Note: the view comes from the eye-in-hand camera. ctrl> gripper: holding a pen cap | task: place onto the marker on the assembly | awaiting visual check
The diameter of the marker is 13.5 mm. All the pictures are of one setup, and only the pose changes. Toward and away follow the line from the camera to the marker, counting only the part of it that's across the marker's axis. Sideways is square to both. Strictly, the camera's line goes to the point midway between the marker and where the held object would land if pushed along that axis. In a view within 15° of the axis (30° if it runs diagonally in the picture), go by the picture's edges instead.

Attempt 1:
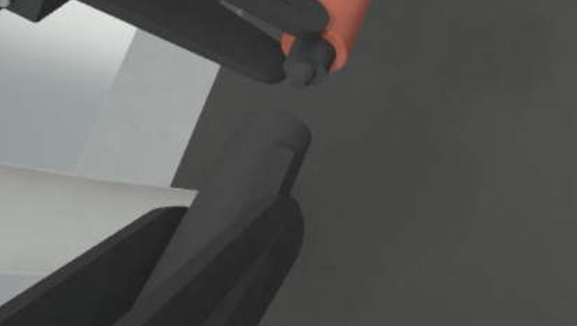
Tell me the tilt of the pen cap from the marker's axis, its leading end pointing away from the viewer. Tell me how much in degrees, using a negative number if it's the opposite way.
0.0
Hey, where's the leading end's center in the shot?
(275, 131)
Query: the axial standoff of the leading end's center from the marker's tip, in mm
18

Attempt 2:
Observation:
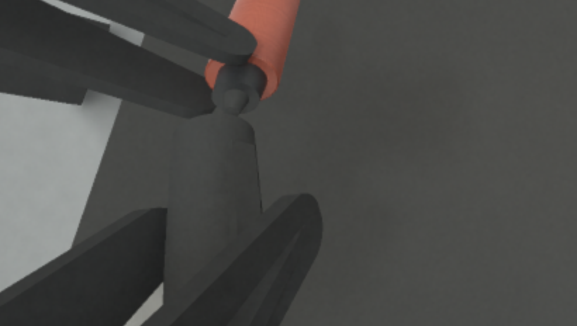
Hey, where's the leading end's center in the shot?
(214, 138)
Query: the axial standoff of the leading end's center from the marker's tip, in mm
13

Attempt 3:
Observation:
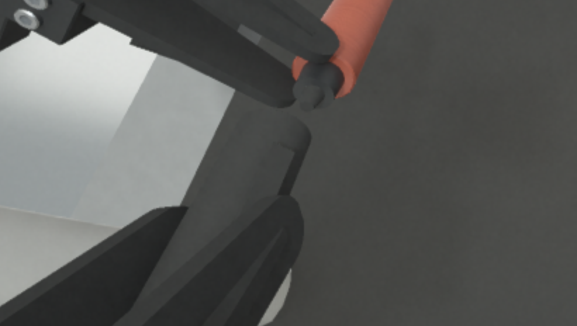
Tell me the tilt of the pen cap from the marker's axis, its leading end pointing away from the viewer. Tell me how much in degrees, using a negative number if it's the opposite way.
-4.9
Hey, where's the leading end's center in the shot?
(275, 131)
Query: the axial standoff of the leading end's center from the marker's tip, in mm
18

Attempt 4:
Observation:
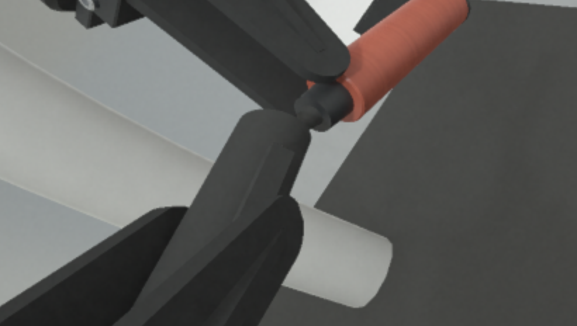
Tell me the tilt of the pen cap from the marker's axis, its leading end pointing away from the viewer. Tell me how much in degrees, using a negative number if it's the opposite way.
10.5
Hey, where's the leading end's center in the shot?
(275, 131)
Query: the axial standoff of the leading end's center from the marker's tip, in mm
5

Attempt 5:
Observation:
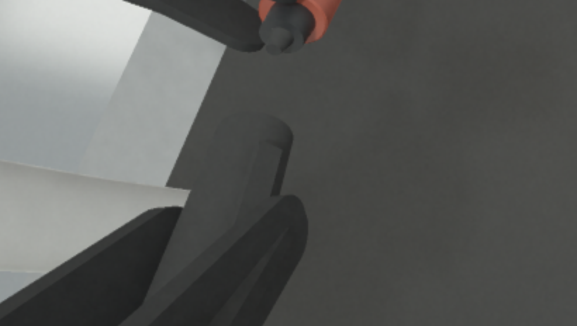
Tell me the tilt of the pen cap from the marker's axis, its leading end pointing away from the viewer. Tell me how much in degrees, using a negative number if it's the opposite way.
5.6
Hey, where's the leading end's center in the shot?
(256, 135)
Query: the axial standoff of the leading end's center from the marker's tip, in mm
22

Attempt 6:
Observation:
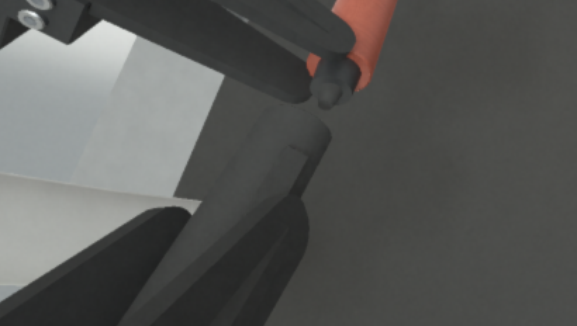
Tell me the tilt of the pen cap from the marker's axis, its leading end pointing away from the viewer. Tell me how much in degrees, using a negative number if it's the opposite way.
-10.2
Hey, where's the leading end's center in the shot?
(297, 126)
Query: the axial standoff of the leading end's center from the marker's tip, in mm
15

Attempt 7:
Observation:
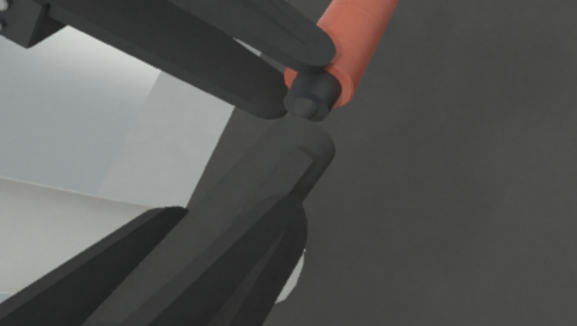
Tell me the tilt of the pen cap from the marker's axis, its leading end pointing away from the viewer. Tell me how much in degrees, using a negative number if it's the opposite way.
1.8
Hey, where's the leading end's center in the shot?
(303, 142)
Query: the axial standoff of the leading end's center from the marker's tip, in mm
3

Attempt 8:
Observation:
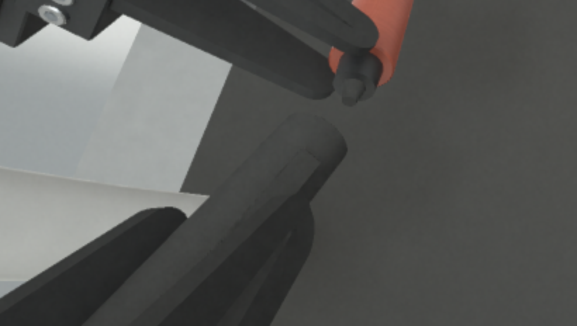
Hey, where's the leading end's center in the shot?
(316, 137)
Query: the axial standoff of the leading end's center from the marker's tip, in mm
14
